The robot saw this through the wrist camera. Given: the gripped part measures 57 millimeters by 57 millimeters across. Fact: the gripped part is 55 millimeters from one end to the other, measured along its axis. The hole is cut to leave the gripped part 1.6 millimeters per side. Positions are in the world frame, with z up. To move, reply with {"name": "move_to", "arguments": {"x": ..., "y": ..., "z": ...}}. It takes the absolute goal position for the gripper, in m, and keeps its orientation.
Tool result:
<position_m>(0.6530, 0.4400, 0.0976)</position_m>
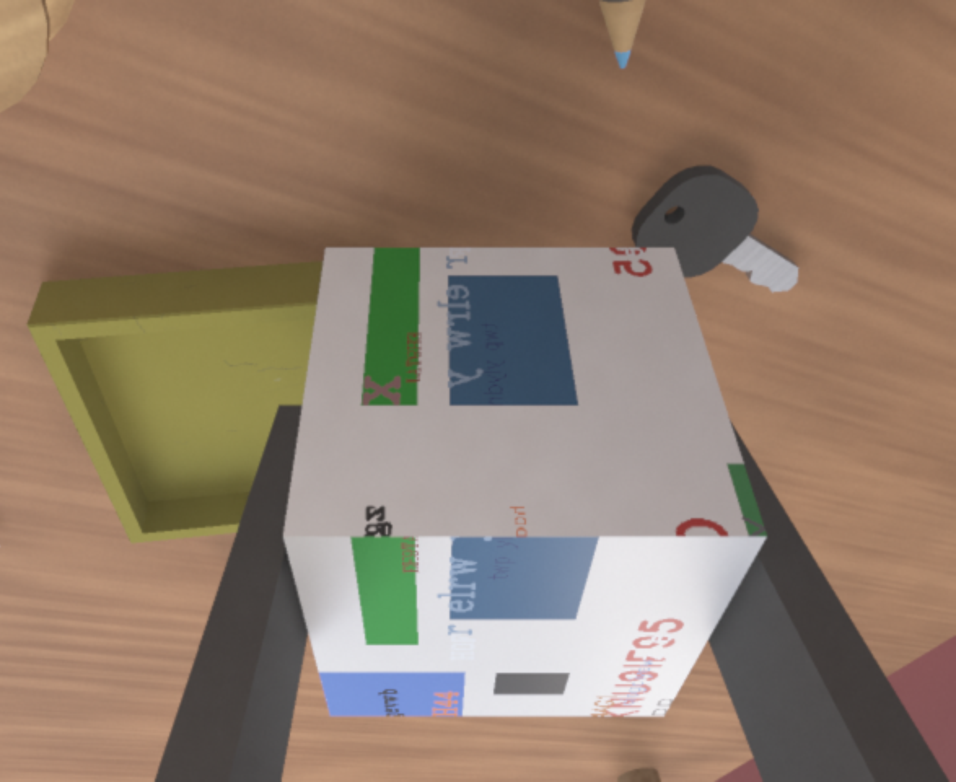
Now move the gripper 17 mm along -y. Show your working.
Now at (0.6530, 0.4400, 0.0976)
Move by (0.0000, -0.0170, 0.0000)
x: 0.6530 + 0.0000 = 0.6530
y: 0.4400 - 0.0170 = 0.4230
z: 0.0976 + 0.0000 = 0.0976
Final answer: {"name": "move_to", "arguments": {"x": 0.6530, "y": 0.4230, "z": 0.0976}}
